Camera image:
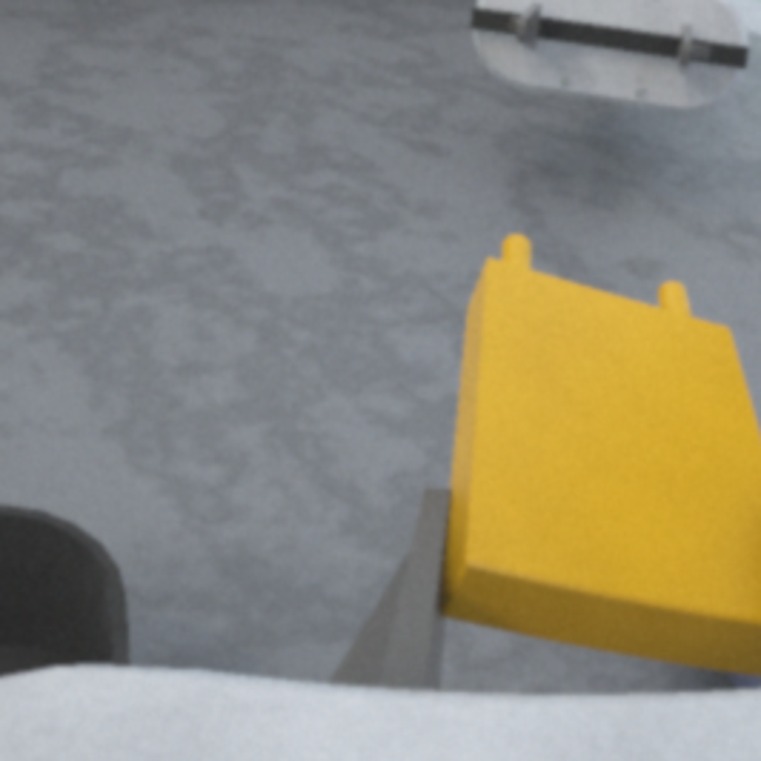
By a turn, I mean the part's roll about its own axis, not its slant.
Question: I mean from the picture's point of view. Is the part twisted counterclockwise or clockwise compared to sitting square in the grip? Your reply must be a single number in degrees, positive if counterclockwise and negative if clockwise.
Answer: -18
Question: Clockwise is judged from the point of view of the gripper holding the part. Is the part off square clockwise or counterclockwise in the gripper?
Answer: clockwise
